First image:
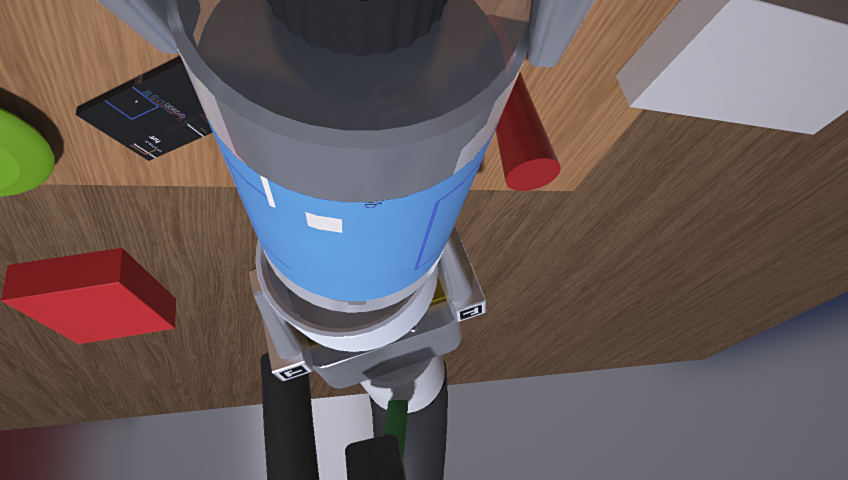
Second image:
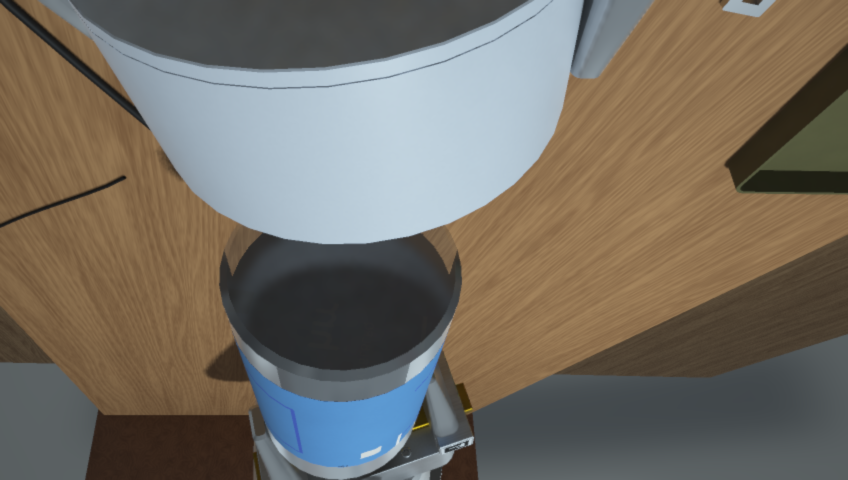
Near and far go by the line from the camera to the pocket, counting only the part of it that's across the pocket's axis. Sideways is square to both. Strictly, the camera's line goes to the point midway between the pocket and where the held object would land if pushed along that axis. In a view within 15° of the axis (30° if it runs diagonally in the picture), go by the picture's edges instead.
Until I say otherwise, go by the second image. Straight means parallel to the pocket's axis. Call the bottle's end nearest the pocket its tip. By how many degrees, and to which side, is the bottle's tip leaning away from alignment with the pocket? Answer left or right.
10 degrees, right

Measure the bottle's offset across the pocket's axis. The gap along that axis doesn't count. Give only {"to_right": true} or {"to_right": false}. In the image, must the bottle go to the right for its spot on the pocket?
{"to_right": true}

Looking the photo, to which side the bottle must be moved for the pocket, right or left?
Right

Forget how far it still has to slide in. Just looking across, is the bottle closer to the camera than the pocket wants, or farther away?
closer
